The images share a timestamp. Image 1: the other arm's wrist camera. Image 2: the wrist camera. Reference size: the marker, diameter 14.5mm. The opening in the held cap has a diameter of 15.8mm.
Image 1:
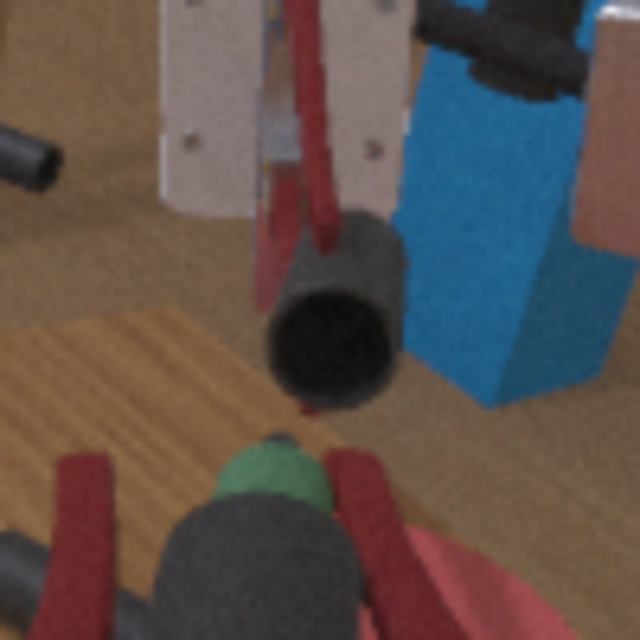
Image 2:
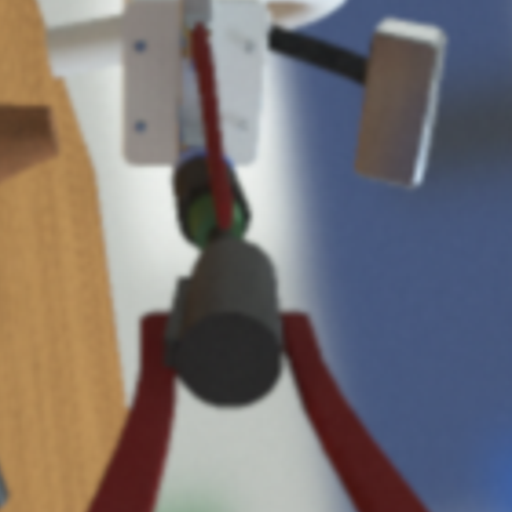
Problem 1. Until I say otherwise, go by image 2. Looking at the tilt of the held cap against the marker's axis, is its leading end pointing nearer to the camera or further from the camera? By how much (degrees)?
4.3° further
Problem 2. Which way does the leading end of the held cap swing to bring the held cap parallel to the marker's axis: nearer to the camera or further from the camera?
Nearer
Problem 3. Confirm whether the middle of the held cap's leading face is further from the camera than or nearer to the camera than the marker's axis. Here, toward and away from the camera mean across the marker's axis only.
Nearer
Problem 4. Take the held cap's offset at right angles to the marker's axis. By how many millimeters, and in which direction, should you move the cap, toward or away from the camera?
5 mm away from the camera
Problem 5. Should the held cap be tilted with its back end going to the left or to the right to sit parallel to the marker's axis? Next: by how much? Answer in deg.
6.1° right
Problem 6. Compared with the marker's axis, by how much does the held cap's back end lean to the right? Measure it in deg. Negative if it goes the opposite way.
-6.1
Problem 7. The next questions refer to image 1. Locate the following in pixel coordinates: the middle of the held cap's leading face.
[332, 347]
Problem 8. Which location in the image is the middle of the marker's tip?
[280, 446]
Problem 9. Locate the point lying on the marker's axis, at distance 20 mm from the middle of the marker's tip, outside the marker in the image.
[291, 368]
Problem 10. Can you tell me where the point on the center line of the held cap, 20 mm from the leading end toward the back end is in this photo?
[342, 303]
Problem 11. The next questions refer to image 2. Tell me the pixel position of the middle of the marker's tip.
[223, 252]
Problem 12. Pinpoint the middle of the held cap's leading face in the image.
[233, 278]
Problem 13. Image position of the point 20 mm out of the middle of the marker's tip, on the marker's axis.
[231, 284]
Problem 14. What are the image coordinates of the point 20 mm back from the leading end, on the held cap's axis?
[231, 313]
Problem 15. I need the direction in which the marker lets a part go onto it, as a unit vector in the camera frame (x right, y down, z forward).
[-0.01, -0.37, 0.93]
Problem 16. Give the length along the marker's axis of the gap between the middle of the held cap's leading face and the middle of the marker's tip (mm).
28
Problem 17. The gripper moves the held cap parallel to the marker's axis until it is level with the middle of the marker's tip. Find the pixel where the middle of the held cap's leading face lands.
[221, 233]
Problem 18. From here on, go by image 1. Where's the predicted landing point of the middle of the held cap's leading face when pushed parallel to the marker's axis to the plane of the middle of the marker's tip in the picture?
[322, 455]
